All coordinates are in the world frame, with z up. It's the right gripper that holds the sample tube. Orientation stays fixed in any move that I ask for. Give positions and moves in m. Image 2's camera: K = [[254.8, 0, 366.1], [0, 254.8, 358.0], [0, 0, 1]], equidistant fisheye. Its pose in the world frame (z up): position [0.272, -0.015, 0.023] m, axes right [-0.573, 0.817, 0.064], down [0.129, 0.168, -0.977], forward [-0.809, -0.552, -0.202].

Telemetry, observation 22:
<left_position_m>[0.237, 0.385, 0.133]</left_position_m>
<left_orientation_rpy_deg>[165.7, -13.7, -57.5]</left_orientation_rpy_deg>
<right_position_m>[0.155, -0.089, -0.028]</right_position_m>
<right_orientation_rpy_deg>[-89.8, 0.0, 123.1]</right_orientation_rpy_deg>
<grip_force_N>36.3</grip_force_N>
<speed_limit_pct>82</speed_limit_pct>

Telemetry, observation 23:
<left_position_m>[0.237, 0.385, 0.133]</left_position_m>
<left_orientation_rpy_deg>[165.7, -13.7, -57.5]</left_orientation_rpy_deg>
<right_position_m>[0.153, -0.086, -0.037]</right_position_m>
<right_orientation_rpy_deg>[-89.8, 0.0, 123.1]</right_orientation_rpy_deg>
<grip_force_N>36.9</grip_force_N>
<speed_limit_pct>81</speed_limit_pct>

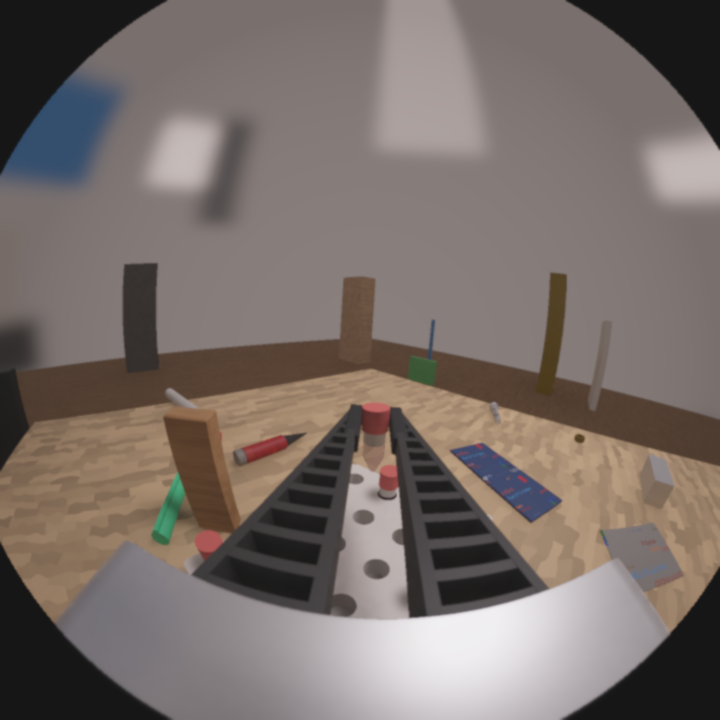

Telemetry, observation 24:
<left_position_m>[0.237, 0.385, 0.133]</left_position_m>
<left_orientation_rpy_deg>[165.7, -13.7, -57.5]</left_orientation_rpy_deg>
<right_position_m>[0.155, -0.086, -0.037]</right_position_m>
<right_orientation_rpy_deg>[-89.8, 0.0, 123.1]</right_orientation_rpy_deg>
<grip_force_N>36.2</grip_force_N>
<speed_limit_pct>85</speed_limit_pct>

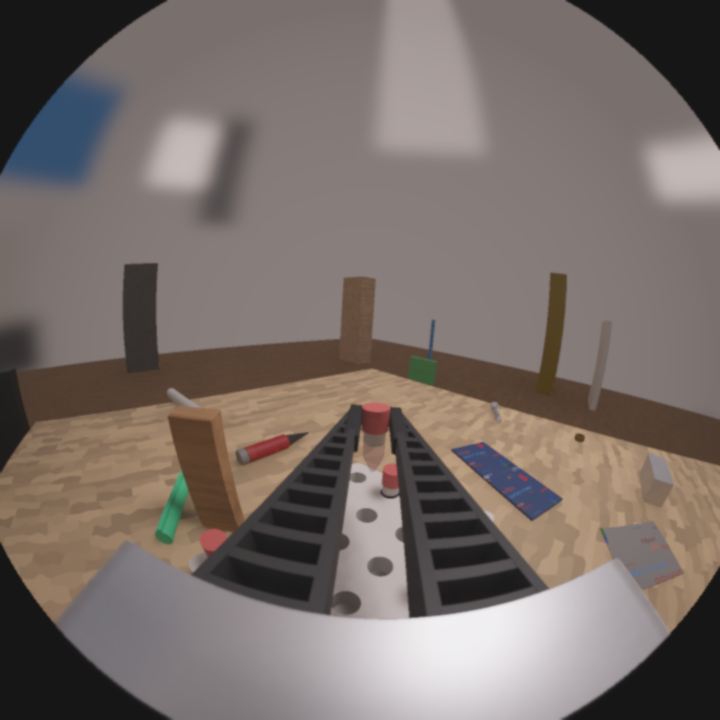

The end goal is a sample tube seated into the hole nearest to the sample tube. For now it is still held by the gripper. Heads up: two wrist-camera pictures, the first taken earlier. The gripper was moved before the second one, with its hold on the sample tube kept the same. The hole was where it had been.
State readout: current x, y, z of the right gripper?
[0.155, -0.086, -0.037]

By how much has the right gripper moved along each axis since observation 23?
[0.002, 0.000, 0.000]

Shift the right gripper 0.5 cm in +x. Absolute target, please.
[0.160, -0.086, -0.037]
